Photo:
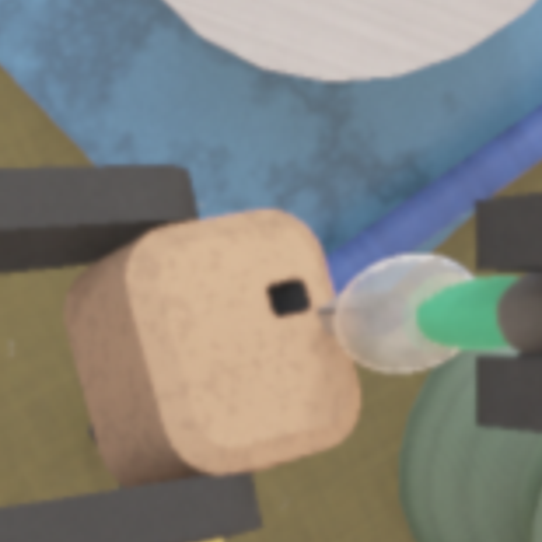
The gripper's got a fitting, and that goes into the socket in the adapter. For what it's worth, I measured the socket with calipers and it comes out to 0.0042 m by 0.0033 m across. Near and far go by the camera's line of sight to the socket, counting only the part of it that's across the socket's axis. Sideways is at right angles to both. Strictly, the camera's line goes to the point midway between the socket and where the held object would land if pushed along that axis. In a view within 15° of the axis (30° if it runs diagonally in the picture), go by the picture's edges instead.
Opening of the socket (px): [288, 297]
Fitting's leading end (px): [336, 314]
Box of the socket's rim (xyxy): [263, 275, 314, 319]
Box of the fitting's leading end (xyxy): [313, 289, 360, 338]
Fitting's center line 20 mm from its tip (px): [448, 313]
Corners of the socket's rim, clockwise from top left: [263, 283], [304, 275], [314, 311], [273, 319]
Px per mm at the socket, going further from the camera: 9.8
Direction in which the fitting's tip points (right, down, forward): [-0.54, -0.03, 0.84]
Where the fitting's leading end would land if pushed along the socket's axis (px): [318, 321]
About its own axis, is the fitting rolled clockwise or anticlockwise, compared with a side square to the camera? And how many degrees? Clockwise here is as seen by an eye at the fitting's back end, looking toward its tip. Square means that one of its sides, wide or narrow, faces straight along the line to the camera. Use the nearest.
Anticlockwise, 29°
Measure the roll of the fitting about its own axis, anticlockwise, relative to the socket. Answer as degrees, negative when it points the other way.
18
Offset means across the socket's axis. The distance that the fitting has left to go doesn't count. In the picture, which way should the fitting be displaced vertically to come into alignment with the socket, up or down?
Up
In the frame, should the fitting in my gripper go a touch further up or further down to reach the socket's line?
up
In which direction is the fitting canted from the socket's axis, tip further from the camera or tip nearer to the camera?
Further
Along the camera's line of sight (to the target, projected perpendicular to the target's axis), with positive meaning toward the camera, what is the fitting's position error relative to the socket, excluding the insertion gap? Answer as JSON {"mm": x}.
{"mm": -1.8}
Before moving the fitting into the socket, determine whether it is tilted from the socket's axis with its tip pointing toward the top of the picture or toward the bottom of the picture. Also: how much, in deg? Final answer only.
Up, 10°
